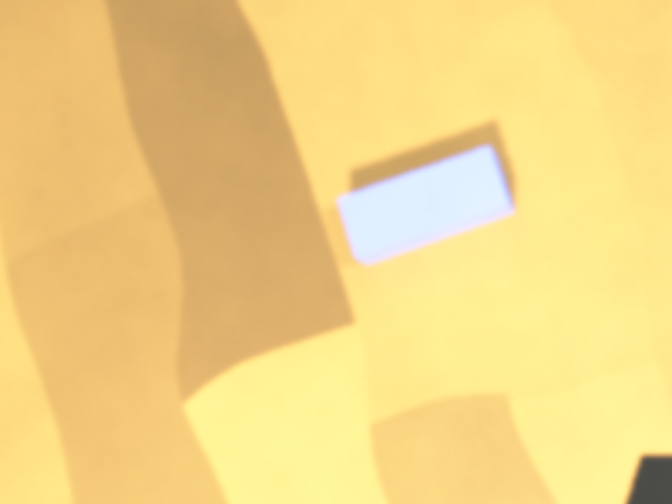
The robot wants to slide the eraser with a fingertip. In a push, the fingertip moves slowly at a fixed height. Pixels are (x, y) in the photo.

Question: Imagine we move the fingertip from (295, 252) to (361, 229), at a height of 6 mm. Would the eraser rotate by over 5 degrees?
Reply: No.
